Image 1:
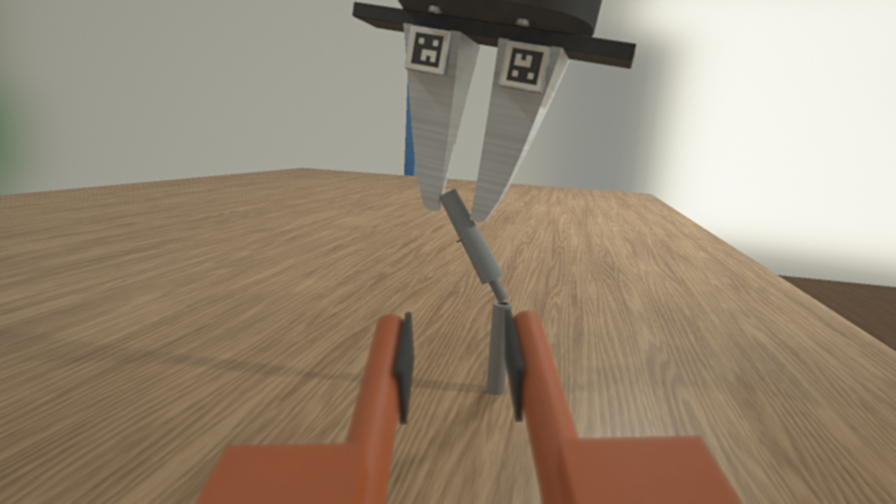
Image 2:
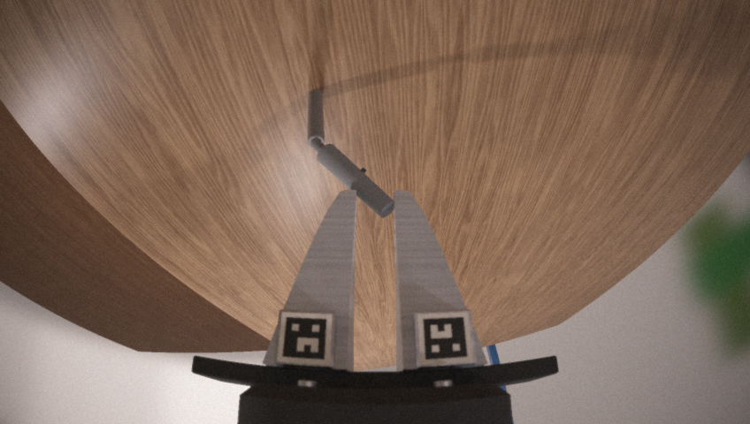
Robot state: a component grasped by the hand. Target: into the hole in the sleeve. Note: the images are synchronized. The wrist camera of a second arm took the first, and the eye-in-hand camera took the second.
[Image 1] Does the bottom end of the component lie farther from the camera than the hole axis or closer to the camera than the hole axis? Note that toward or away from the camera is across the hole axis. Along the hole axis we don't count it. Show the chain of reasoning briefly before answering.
Image 1: tip at [503, 299], hole at [502, 303]
Image 2: tip at [314, 142], hole at [316, 142]
Let g be the gap along the axis, d the offset away from image 1's camera, and s the offset to the right in image 1
s ≈ 0.2 mm
In image 1 it looks 1.7 mm out along the axis: 0.95 g + 0.3 d = 1.7
In image 2 it looks 0.1 mm out along the axis: 0.67 g + 0.71 d + 0.22 s = 0.1
Solving: g = 2.5 mm, d = -2.3 mm
Final answer: Closer

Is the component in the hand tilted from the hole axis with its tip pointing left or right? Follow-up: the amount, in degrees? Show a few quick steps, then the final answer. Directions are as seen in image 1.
Tip at [503, 299]
50 mm back along its center line: [451, 200]
If it were straight, that would be at [512, 187]
The difference has a component of 61.1 px left
At about 2.3 px/mm, that's 61.1 / 2.3 = 26.6 mm
Its tail end leans asin(26.6 / 50) = 32° that way, so its tip points right
Final answer: Right, 32°

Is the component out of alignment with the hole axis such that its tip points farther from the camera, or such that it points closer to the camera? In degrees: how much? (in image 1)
Closer, 6°

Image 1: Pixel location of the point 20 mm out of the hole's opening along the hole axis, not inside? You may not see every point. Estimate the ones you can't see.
[506, 260]

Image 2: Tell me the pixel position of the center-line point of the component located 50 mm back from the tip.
[382, 204]

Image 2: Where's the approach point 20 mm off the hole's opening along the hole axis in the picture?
[316, 171]

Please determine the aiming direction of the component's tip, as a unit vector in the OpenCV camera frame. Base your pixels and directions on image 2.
[-0.65, -0.62, 0.44]

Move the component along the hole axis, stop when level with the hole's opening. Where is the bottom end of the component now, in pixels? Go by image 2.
[314, 139]

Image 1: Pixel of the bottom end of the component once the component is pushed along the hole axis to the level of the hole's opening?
[502, 304]

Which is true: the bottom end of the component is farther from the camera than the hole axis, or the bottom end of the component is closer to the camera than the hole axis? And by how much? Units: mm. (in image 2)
Closer, 2.1 mm

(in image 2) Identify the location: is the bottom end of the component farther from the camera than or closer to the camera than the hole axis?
Closer
